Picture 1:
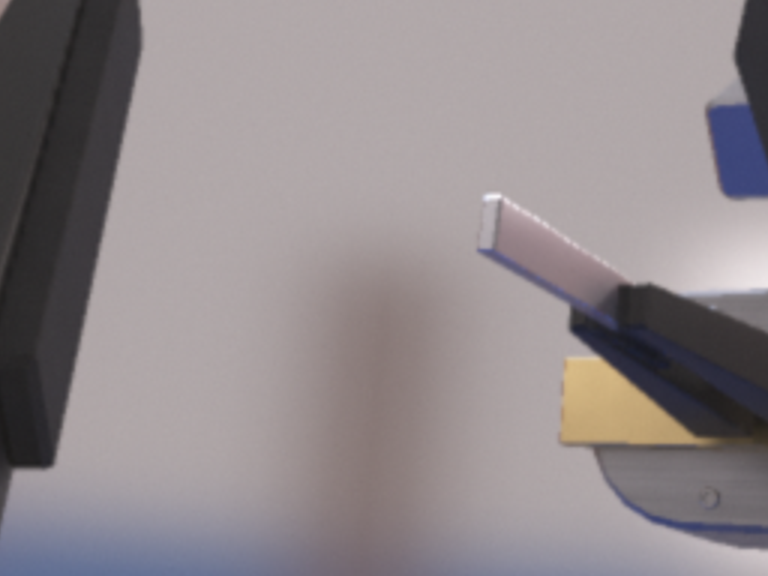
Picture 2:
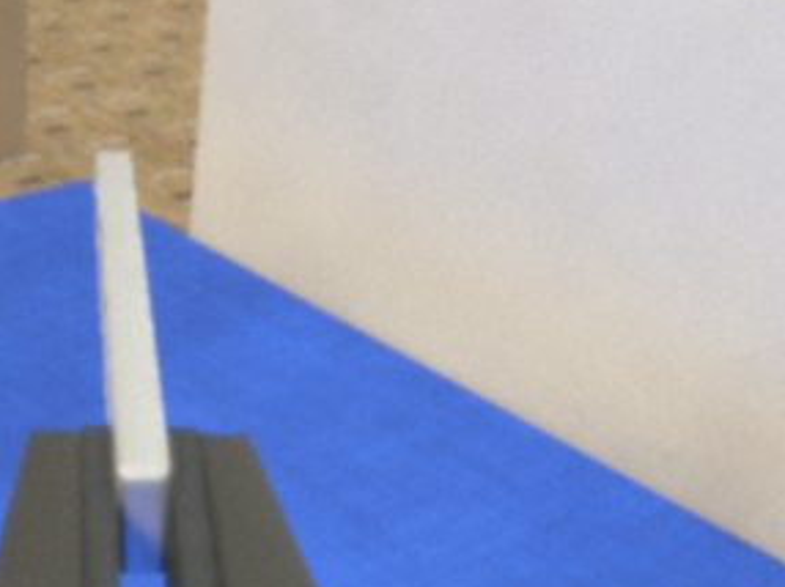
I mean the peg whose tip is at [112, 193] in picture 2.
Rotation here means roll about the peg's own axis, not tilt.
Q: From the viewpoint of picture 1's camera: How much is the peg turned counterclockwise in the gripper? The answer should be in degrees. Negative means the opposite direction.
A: -2.8

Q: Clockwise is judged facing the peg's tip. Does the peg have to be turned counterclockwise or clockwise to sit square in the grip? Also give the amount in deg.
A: counterclockwise, 2.8 degrees

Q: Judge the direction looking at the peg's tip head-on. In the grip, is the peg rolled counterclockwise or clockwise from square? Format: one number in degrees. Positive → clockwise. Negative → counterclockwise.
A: 2.8
